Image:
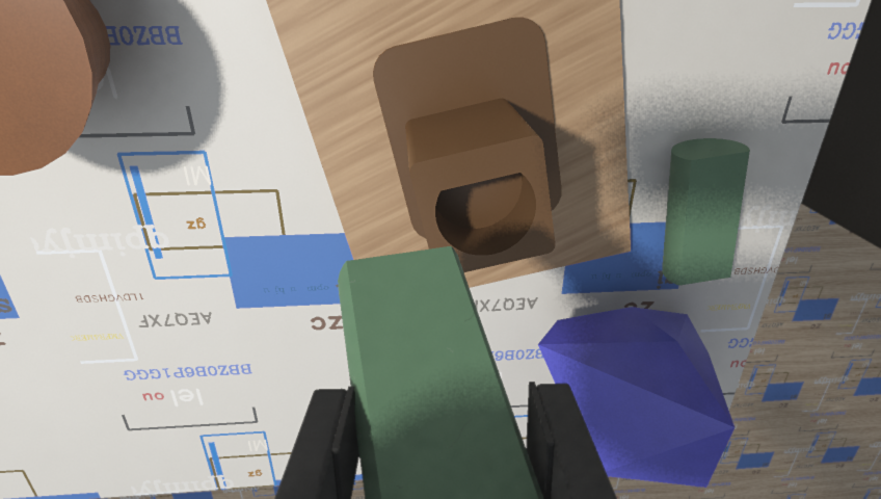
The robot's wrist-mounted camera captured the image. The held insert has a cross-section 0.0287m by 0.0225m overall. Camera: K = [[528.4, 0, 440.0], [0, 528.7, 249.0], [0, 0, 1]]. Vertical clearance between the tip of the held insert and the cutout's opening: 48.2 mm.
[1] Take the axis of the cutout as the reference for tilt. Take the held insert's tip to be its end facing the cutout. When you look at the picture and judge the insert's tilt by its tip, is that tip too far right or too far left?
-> The tip is too far left.

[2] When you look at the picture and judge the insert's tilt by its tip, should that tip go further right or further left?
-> The tip should go further right.

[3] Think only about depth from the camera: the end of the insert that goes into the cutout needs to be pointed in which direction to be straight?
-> Away from the camera

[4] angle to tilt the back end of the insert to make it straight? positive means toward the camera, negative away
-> +18.9°

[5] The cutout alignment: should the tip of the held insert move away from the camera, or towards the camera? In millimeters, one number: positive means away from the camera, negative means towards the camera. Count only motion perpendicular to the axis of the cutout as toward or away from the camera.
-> 11

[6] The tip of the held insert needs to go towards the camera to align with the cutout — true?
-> no

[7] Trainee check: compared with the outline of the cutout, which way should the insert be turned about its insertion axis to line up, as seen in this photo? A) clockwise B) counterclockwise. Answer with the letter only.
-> B

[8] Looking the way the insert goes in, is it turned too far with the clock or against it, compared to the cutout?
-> With it

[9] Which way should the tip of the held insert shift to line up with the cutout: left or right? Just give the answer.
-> right

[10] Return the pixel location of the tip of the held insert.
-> (400, 277)

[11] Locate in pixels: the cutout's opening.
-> (485, 210)

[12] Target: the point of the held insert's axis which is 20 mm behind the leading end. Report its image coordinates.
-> (417, 349)

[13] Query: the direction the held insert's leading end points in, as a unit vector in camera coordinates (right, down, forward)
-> [-0.23, -0.70, 0.68]

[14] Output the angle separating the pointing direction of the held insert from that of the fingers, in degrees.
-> 28.7

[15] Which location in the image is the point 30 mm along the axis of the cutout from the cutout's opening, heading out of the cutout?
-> (503, 255)

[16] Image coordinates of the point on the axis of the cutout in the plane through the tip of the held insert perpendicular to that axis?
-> (517, 291)

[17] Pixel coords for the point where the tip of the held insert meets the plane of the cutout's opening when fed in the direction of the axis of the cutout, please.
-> (397, 198)

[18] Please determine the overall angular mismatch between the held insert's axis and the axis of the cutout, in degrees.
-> 19.5
